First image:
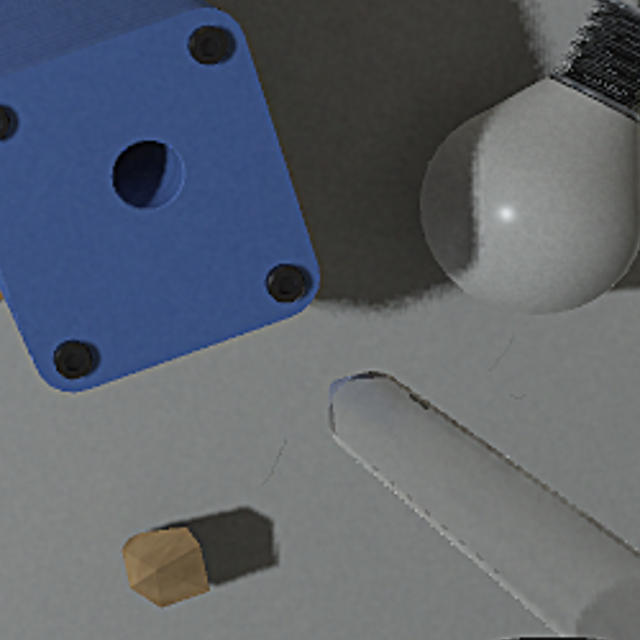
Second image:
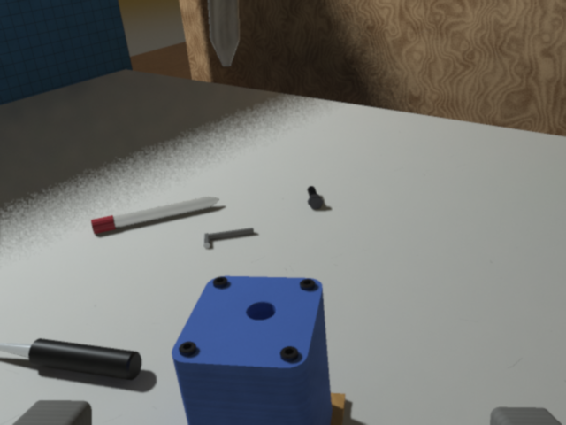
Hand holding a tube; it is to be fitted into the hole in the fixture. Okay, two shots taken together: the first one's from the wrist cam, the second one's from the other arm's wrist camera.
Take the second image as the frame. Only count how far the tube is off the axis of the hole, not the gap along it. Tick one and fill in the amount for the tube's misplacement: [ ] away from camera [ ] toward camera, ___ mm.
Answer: Away from camera, 0.7 mm
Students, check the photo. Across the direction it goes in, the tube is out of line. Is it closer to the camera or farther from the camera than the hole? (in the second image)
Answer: Farther
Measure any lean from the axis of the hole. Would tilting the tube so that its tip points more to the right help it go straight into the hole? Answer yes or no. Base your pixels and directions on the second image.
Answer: yes
